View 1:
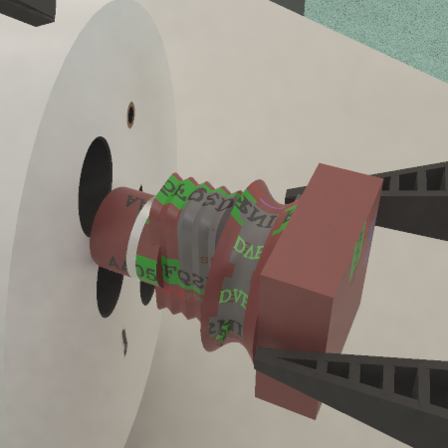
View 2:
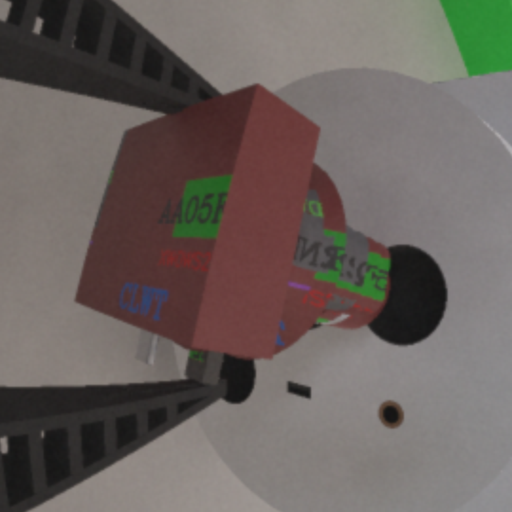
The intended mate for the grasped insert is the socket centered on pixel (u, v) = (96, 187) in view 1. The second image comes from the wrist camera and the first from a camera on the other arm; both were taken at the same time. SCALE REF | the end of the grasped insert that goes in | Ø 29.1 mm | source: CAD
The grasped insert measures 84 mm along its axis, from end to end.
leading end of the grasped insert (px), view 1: (110, 225)
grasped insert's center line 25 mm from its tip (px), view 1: (174, 246)
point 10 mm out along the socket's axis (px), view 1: (124, 190)
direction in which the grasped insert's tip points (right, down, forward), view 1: [-0.89, -0.26, 0.38]
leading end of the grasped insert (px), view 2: (355, 288)
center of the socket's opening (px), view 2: (400, 295)
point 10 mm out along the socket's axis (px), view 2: (385, 296)
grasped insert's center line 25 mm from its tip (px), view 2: (310, 272)
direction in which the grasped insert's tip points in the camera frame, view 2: [0.64, 0.33, 0.70]
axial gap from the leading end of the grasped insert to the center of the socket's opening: 3.1 mm
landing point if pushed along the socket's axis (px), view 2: (360, 288)
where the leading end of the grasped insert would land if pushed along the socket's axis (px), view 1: (101, 224)
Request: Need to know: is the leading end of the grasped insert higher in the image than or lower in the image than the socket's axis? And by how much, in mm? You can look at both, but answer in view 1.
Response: 12.6 mm lower
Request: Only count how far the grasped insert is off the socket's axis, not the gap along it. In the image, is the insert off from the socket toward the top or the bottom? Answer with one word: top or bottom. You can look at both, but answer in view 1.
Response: bottom
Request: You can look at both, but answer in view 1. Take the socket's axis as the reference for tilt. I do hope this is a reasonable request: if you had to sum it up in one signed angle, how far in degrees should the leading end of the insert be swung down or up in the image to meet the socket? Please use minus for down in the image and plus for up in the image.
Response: -9°
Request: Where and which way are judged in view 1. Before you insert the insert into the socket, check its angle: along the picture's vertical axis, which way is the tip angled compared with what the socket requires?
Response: Up
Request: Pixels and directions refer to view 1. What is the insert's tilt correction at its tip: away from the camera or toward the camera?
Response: The tip needs 8° toward the camera.
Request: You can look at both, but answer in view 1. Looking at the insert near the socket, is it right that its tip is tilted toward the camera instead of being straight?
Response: No
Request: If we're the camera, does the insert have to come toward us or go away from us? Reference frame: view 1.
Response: toward us
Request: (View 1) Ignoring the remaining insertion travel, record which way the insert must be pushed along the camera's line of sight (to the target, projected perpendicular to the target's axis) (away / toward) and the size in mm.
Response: Toward, 10.6 mm
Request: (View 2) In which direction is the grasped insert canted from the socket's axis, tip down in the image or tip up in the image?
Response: down
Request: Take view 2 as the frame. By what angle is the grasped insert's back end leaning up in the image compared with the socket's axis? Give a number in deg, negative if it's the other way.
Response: 12
